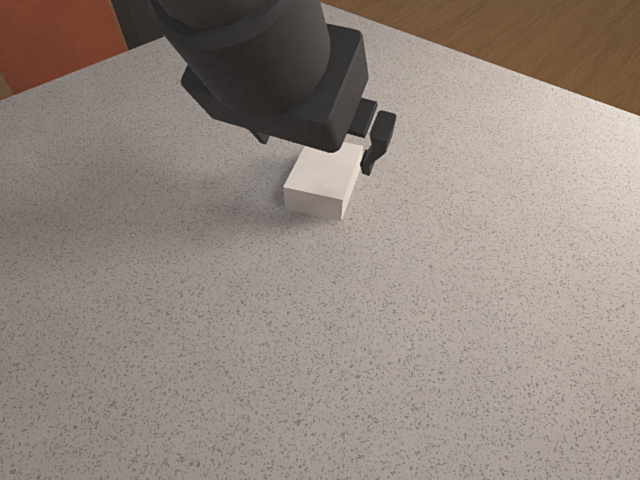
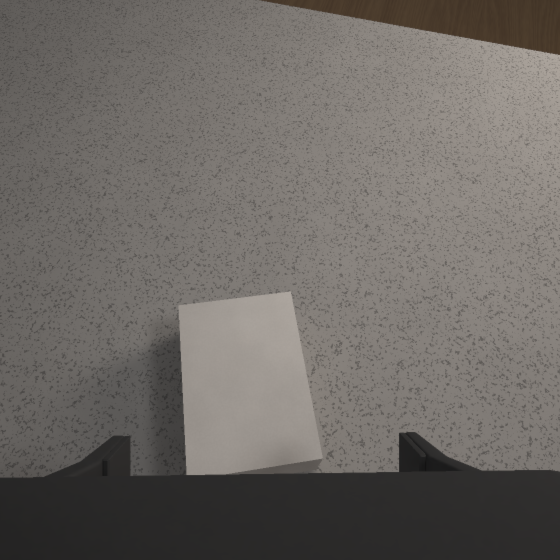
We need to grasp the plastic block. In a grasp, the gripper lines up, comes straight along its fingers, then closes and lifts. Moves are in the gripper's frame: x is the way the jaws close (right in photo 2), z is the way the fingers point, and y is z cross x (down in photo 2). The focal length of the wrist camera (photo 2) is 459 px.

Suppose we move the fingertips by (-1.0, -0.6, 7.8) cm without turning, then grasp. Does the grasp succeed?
Yes
